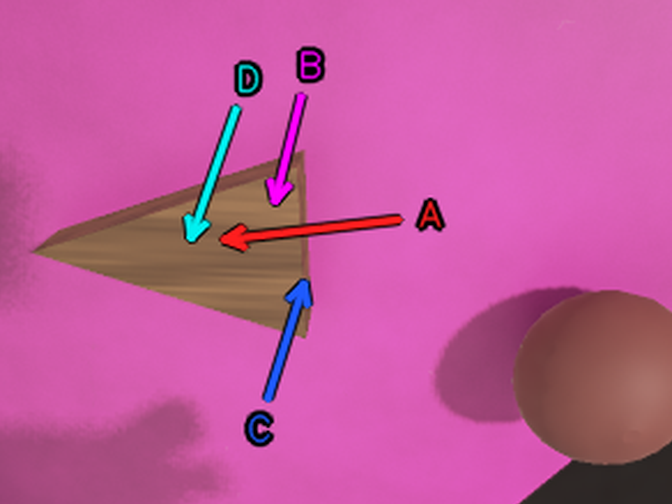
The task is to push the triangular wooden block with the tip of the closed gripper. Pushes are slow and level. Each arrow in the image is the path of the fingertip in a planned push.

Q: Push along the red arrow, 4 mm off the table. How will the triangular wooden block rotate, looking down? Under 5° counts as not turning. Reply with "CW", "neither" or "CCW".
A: neither
